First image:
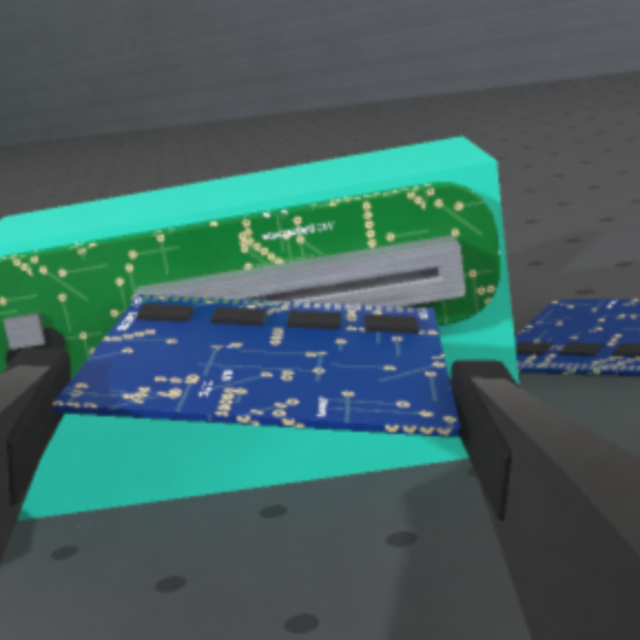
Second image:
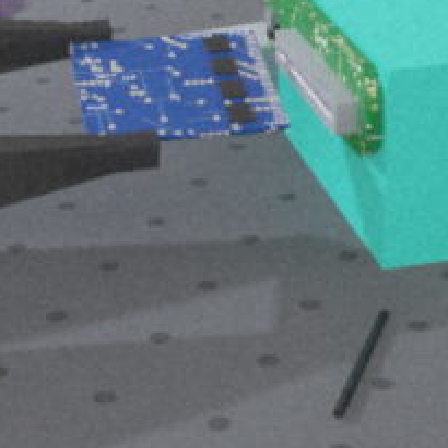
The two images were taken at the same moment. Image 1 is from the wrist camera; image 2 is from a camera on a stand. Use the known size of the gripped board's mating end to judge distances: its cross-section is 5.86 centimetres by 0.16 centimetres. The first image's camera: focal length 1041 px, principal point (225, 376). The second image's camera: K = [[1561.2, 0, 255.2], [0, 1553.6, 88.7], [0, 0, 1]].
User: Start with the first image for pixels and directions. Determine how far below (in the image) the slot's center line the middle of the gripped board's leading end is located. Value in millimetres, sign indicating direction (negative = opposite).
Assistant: -0.7
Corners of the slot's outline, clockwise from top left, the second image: (279, 47), (330, 110), (330, 116), (279, 53)
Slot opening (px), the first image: (296, 295)
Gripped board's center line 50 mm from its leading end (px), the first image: (259, 392)
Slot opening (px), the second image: (303, 80)
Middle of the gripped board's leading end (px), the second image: (270, 77)
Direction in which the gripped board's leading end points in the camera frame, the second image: [0.98, -0.08, 0.18]
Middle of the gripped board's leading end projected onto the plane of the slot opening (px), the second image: (301, 74)

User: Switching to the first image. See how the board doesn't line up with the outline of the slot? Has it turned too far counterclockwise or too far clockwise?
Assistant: clockwise

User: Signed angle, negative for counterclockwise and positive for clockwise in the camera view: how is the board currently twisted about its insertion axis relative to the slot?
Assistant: 11°

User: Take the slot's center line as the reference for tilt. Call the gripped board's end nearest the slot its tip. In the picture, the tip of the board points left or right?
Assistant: right

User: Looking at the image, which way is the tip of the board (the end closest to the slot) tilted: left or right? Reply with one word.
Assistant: right
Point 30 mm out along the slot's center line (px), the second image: (212, 89)
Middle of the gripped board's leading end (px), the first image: (283, 304)
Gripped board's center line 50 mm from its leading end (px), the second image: (115, 90)
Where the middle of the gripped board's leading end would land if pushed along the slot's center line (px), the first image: (284, 292)
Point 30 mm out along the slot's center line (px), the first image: (295, 337)

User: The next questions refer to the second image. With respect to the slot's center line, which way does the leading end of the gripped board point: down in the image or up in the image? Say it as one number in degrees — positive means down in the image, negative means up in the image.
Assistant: +1
